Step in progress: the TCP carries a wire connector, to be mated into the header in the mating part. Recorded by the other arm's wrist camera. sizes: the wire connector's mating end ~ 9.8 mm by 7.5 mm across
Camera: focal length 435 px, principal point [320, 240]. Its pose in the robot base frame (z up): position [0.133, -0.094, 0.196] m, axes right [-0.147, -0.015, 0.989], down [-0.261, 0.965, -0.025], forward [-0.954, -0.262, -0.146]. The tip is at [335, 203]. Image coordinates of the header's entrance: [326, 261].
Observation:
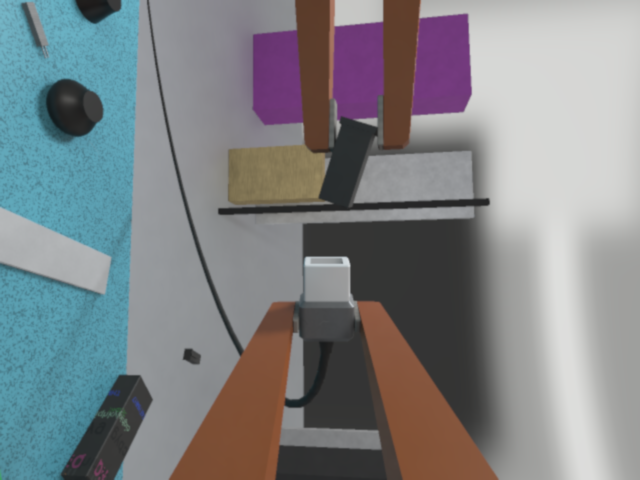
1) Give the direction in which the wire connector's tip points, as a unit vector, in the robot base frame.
[-0.36, 0.87, -0.35]
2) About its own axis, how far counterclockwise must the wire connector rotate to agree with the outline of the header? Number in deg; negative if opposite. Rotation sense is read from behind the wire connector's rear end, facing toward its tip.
14
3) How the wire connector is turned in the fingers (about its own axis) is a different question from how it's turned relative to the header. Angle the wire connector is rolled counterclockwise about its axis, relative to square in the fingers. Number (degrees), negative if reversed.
-2
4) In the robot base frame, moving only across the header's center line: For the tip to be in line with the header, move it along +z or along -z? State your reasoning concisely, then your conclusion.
Move right ≈ -2.6 mm, along [-0.12, 0.00, 0.99]
Move farther from the camera ≈ -3.7 mm, along [-0.89, -0.44, -0.11]
z: -2.6 × 0.99 + -3.7 × -0.11 = -2.2 mm
Answer: -z
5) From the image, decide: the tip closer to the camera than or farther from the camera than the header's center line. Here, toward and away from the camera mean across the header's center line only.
Farther
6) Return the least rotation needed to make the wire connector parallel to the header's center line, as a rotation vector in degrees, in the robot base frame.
[16, 8, 3]
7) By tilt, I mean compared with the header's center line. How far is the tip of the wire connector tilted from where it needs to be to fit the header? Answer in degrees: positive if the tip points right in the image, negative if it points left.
-18°
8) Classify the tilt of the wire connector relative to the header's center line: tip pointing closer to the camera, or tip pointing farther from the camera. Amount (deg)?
1 deg closer
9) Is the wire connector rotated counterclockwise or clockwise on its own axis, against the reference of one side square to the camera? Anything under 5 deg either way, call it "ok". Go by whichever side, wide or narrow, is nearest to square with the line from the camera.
Clockwise
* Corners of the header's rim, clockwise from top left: [310, 258], [342, 258], [343, 264], [310, 264]
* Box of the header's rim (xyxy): [310, 258, 343, 264]
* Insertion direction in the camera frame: [0.00, 0.98, 0.19]
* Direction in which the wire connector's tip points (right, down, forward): [-0.30, 0.94, 0.17]
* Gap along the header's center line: 17.5 mm
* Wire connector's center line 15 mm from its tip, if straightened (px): [335, 153]
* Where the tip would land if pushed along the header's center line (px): [334, 258]
